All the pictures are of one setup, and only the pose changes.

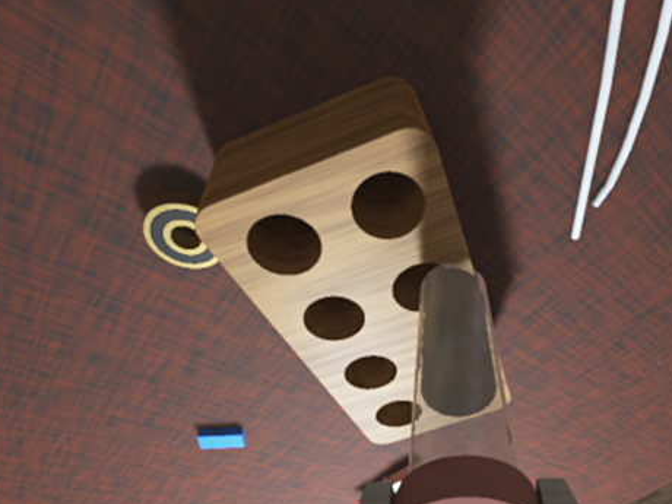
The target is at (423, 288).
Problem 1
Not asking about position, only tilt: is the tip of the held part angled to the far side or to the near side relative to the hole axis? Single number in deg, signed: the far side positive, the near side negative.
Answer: +14
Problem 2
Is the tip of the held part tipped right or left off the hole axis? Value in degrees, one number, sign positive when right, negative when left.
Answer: +7
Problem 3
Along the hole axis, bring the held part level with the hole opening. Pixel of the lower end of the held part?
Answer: (448, 276)
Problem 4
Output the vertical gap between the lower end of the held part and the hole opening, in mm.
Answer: 10 mm

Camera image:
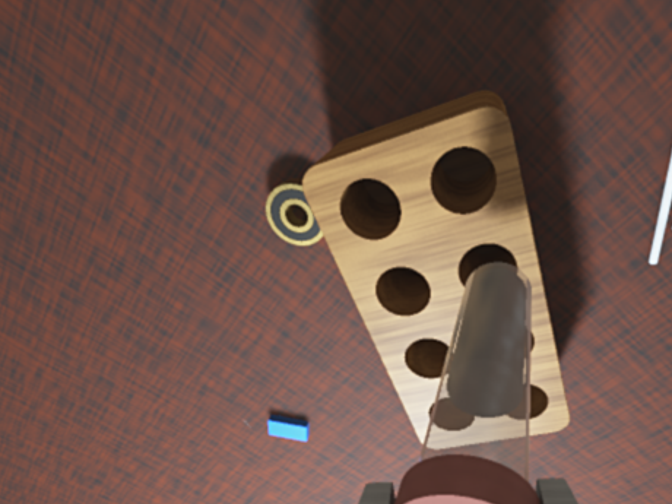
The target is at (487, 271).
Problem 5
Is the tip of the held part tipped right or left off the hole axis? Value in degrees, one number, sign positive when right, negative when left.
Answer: +6
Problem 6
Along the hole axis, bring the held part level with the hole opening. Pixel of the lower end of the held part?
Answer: (496, 262)
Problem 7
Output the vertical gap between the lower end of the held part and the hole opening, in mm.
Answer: 27 mm

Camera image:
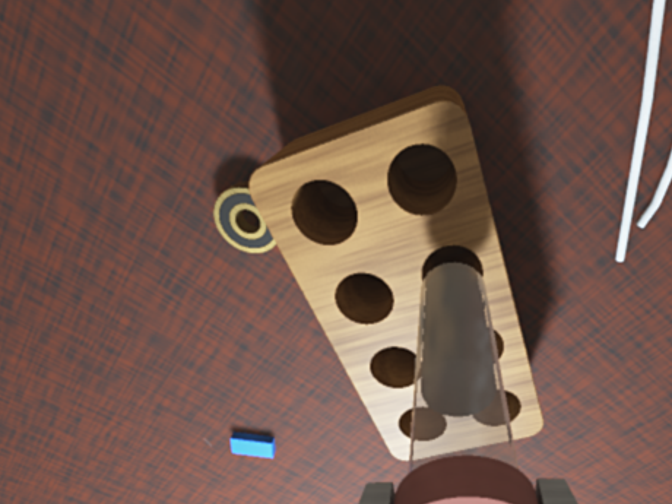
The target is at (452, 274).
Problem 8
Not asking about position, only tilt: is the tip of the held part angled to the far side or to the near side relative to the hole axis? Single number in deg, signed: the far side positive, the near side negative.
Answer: 0
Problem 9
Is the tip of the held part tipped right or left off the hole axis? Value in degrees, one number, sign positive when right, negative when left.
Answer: 0
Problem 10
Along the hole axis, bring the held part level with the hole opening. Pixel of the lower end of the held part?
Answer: (452, 274)
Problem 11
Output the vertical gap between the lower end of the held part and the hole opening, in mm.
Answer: 16 mm

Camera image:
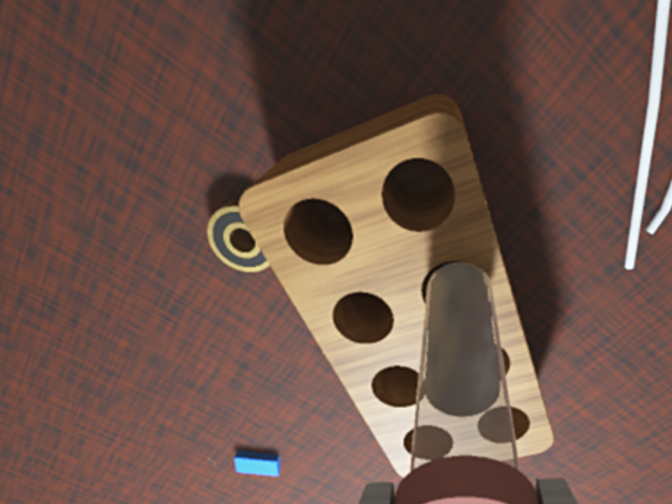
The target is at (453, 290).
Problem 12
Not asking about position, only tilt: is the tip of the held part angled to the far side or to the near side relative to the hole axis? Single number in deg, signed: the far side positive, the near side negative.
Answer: 0
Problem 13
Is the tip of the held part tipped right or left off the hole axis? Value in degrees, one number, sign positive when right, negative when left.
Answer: +1
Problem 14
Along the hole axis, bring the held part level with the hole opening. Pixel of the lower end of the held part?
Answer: (459, 286)
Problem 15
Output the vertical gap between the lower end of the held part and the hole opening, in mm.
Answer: 4 mm

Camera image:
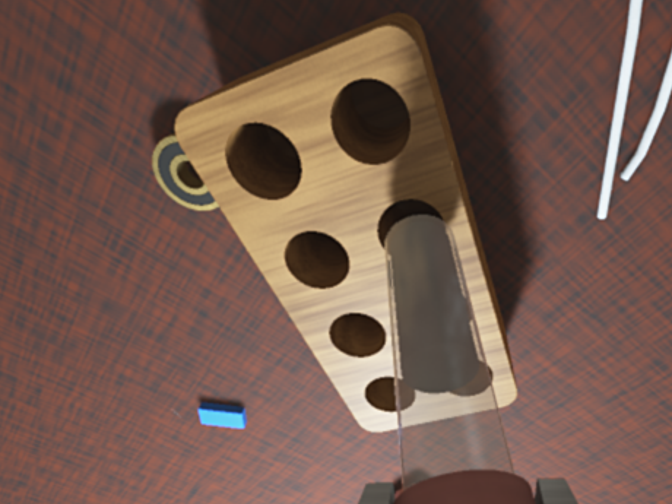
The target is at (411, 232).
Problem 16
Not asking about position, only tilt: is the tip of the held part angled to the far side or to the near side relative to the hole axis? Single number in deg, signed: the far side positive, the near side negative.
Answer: -8
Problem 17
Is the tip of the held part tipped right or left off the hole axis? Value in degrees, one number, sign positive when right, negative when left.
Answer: -8
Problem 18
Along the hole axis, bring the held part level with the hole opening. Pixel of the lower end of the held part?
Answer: (420, 231)
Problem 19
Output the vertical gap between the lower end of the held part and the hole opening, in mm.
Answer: 11 mm

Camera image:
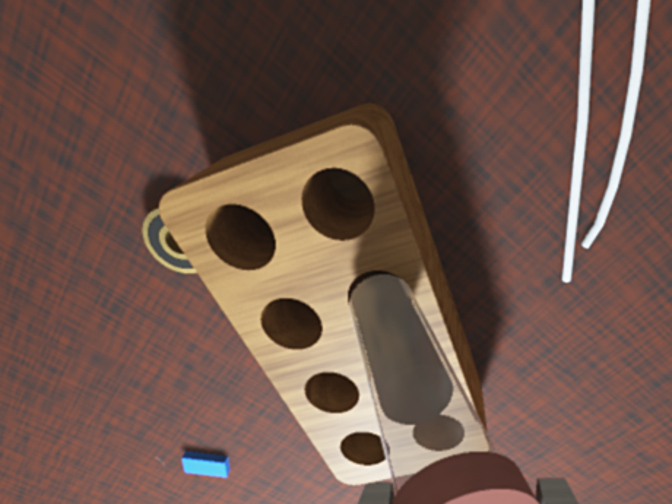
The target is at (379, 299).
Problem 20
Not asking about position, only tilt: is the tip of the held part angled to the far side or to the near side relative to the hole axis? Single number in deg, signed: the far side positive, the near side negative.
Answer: +6
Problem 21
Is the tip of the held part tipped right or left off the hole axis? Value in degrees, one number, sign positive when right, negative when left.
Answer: -15
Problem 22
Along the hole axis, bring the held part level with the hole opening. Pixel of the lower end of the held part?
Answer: (383, 296)
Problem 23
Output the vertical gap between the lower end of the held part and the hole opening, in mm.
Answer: 6 mm

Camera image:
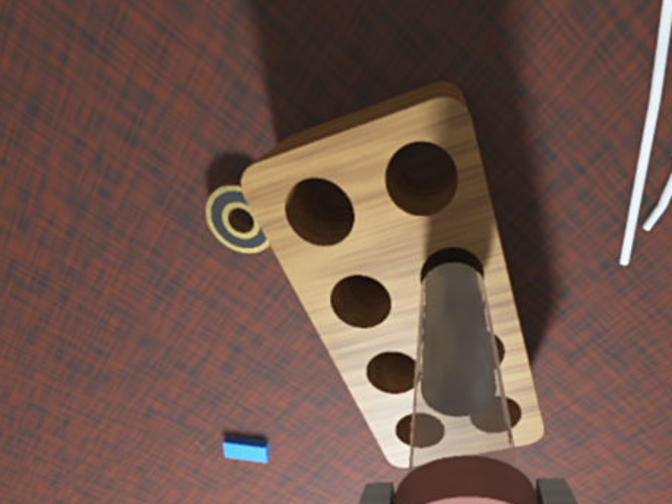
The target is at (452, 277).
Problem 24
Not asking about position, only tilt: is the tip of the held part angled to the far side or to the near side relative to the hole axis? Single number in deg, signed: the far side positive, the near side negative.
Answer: 0
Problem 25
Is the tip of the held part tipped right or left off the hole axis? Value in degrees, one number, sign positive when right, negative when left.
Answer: 0
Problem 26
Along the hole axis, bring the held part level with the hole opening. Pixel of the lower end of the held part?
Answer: (452, 282)
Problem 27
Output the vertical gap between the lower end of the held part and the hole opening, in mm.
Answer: 9 mm

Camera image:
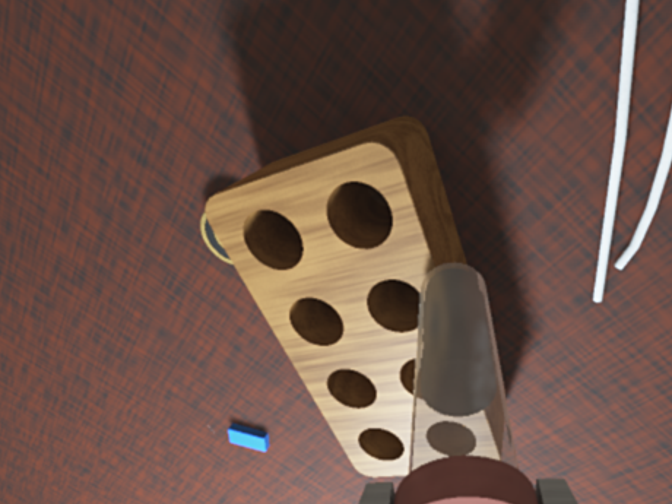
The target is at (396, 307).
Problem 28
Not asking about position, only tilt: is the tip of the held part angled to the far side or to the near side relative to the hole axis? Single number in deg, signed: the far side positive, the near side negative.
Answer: +4
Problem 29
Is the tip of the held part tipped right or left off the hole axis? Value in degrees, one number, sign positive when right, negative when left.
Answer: -9
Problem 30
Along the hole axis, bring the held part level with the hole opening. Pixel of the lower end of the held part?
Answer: (454, 288)
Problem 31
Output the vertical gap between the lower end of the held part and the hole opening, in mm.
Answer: 2 mm
